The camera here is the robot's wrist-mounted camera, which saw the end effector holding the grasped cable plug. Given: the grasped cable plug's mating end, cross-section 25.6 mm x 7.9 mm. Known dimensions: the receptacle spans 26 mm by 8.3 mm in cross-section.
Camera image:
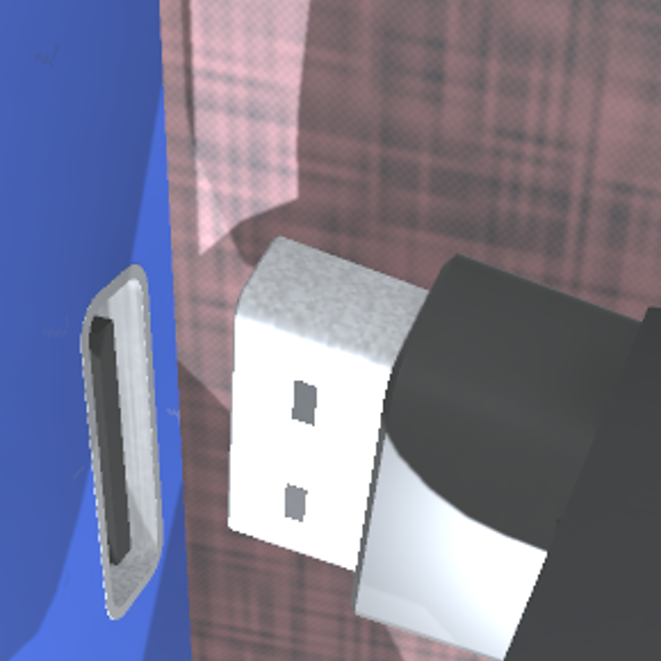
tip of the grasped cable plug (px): (251, 392)
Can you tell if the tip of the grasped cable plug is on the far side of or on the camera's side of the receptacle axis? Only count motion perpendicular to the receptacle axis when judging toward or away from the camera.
camera's side
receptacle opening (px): (126, 451)
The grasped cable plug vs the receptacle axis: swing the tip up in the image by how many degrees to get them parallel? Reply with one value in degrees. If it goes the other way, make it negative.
-7
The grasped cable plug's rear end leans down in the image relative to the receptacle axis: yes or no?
yes
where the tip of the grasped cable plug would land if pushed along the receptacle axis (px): (120, 364)
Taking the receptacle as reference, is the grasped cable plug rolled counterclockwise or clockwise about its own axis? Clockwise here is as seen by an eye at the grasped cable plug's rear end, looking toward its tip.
counterclockwise
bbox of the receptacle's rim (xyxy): [85, 270, 158, 616]
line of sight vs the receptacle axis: 68°
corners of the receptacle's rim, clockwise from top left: (85, 318), (140, 270), (158, 556), (113, 616)
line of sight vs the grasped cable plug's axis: 77°
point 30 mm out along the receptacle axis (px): (518, 534)
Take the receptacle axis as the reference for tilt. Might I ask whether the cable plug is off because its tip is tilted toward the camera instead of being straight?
Yes
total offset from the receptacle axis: 7.3 mm
